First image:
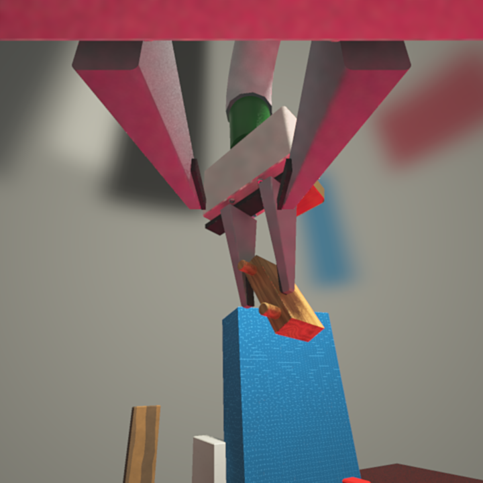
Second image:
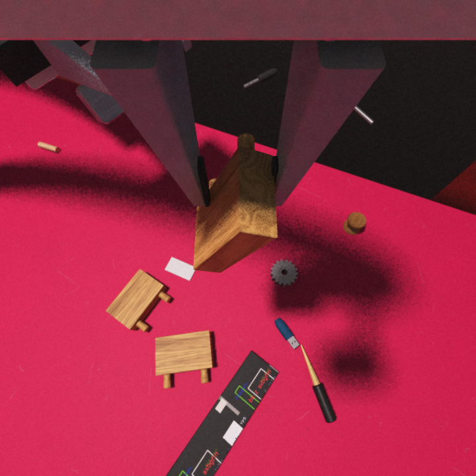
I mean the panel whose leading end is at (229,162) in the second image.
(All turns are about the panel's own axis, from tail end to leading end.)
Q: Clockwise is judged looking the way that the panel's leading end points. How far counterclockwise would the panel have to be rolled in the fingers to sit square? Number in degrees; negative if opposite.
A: 24
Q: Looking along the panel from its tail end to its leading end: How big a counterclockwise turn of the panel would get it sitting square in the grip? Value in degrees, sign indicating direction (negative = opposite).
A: 24
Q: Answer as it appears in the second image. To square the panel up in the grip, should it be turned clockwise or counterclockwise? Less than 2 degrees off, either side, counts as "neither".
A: Counterclockwise
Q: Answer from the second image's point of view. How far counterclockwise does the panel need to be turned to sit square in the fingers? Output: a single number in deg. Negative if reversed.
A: 24
